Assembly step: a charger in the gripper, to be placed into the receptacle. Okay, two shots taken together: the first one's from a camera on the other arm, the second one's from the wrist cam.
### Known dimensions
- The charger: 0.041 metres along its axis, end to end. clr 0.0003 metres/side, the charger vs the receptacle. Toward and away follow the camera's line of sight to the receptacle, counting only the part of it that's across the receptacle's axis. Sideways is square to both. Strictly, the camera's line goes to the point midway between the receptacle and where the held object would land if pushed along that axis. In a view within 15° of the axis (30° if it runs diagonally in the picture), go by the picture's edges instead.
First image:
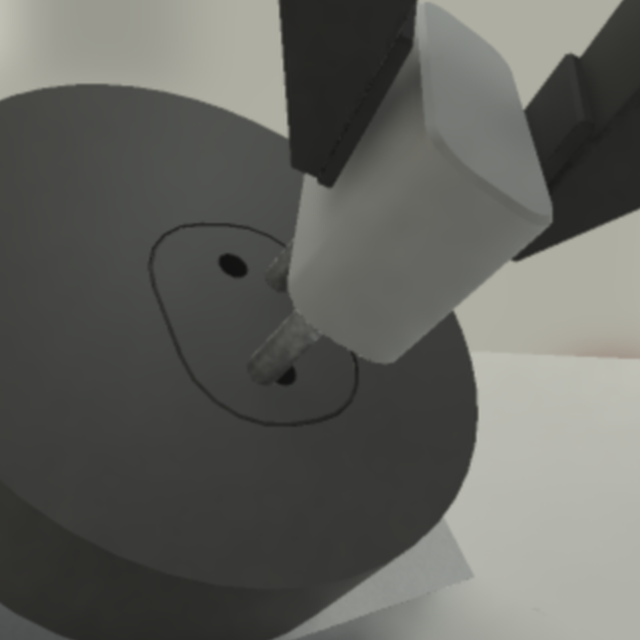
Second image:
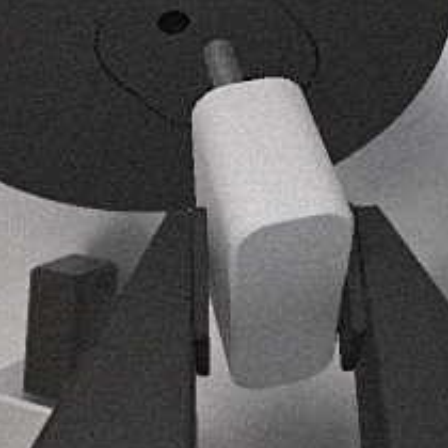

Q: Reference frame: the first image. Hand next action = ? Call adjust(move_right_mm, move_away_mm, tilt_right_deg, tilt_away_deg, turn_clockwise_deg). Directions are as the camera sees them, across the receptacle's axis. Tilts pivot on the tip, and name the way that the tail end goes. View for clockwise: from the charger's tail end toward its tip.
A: adjust(-2.1, 4.2, -6, -6, -34)
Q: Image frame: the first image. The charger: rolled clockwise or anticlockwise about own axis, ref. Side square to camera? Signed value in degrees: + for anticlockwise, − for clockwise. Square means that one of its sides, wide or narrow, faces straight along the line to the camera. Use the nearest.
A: 21
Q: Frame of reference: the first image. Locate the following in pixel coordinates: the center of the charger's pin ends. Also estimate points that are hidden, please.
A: (267, 325)
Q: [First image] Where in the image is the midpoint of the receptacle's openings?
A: (256, 316)
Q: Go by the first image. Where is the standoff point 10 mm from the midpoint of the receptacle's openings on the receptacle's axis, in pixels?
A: (286, 271)
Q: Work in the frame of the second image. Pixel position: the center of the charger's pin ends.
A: (218, 94)
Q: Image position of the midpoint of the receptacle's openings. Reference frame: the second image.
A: (209, 56)
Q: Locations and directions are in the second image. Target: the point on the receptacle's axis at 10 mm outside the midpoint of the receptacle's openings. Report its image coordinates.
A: (216, 105)
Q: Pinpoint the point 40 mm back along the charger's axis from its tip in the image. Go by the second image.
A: (286, 305)
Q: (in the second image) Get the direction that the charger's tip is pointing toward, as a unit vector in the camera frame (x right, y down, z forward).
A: [-0.19, -0.66, 0.73]
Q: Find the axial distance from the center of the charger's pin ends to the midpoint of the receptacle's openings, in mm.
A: 3.8 mm
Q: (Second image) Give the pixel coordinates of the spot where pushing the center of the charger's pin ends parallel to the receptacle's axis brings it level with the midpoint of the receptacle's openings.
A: (215, 76)
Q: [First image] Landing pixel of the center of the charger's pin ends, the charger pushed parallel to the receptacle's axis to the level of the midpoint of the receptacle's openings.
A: (256, 341)
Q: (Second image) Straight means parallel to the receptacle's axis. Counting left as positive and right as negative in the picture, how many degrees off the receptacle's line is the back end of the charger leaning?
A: -7°
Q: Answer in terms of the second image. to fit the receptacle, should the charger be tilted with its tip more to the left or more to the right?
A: right
